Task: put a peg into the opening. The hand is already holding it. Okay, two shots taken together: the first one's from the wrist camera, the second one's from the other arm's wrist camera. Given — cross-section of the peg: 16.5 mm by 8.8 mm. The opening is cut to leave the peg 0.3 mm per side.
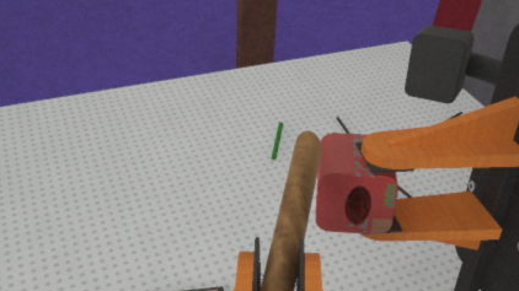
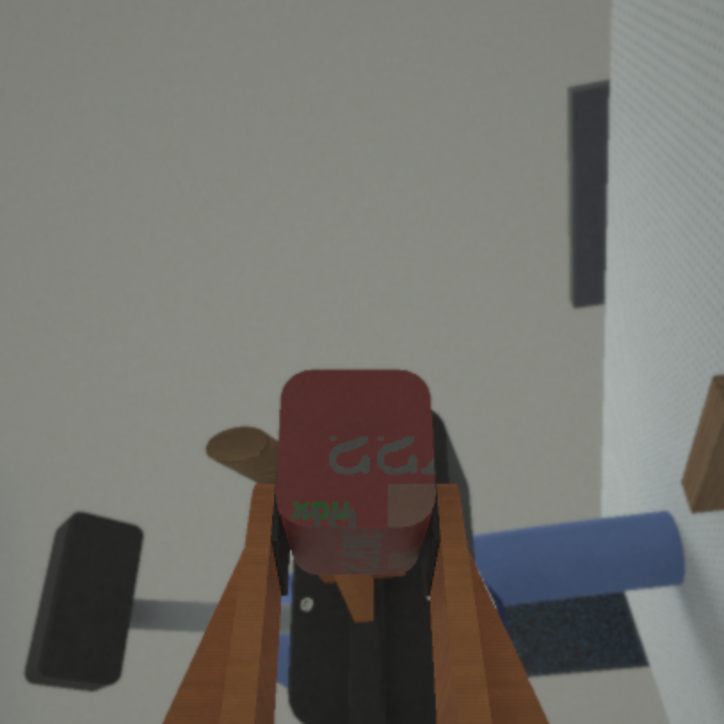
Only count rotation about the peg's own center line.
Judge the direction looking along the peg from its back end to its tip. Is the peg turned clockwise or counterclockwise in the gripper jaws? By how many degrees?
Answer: 2° counterclockwise

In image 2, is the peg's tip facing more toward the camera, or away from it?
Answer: Toward
